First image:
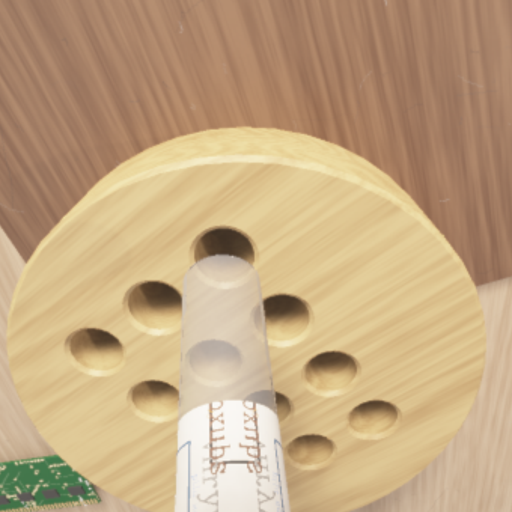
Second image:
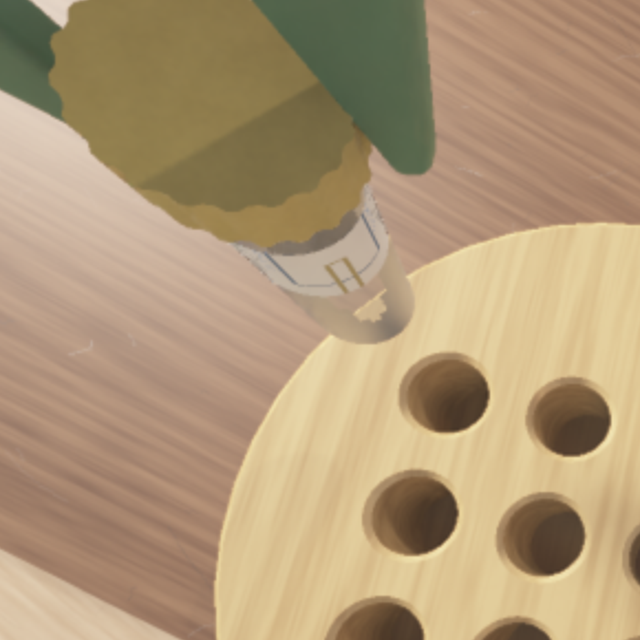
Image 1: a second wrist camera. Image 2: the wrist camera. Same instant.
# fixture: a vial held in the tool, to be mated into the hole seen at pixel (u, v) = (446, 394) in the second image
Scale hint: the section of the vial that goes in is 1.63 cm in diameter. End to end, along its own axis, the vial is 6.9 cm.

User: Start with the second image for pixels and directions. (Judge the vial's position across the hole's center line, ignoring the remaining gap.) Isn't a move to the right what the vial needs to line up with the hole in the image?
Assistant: Yes
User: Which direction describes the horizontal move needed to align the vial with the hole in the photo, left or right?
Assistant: Right
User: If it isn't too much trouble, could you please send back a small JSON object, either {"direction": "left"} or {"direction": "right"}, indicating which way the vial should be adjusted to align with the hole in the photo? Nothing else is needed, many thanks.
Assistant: {"direction": "right"}
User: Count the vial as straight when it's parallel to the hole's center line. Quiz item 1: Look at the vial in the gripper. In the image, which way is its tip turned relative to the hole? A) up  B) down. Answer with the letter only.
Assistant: A
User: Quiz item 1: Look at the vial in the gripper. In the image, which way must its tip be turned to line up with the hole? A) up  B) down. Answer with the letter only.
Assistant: B
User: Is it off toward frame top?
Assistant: Yes
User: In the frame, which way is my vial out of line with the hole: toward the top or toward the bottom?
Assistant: top
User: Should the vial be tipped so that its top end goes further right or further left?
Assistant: left
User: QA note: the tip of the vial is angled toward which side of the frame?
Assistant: Left
